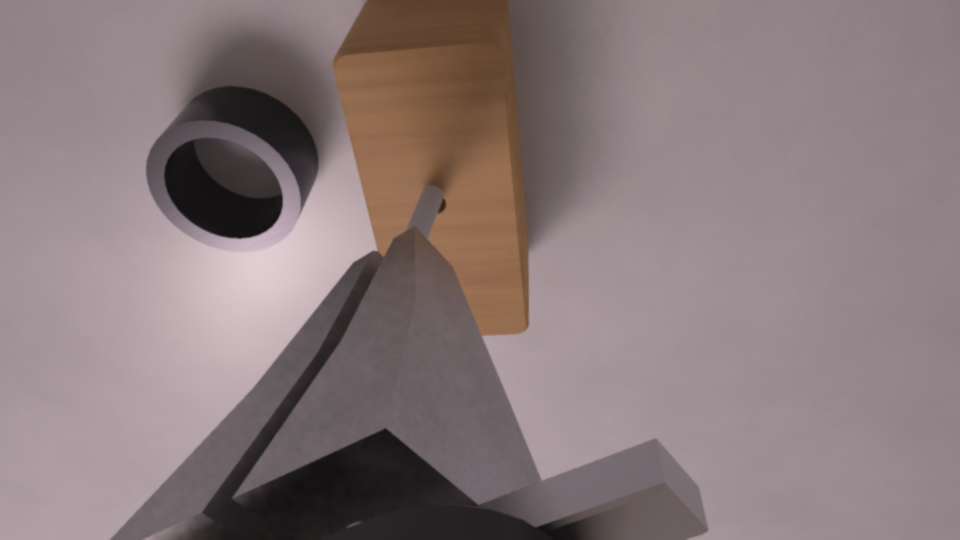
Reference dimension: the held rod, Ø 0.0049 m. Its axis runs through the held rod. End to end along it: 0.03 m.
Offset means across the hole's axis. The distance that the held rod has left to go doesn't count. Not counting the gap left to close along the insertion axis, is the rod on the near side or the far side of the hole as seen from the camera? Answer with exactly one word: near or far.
near
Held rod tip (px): (433, 193)
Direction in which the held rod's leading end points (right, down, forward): [0.18, -0.65, 0.73]
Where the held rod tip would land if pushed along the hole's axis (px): (433, 192)
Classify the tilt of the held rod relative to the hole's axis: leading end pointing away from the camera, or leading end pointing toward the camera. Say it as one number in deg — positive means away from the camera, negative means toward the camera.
-5
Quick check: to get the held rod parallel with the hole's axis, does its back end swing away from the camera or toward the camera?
Toward
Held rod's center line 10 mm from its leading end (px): (422, 220)
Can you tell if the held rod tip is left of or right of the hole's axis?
Left
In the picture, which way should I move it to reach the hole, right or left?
right
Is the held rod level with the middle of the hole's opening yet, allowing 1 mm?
Yes
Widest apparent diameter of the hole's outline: 24 px
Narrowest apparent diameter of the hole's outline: 19 px
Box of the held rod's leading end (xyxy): [422, 184, 443, 202]
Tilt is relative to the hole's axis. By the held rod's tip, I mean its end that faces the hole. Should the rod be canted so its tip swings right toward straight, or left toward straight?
Left
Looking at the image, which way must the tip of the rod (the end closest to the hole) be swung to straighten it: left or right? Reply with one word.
left
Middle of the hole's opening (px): (434, 204)
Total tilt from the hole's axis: 8 degrees
